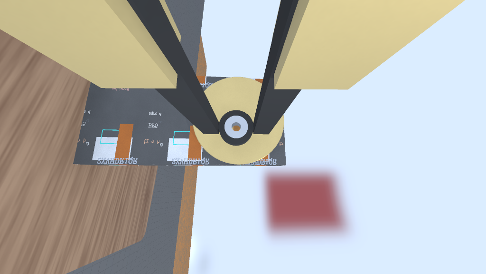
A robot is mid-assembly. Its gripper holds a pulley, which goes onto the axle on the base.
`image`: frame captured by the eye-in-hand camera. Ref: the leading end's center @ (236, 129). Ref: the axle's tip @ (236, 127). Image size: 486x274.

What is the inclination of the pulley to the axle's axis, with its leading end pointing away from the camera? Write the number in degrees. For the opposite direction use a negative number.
1
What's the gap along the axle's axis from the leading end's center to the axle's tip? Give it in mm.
Hard to tell at this size: probably 0 to 6 mm. A closer look would help.
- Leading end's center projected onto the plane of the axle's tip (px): (236, 129)
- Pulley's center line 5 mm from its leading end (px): (236, 128)
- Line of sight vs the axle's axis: 16°
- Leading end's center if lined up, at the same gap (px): (236, 127)
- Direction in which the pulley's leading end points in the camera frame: [-0.05, 0.19, 0.98]
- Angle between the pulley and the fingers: 3°
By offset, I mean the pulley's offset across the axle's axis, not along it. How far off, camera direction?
2 mm too close to the camera.
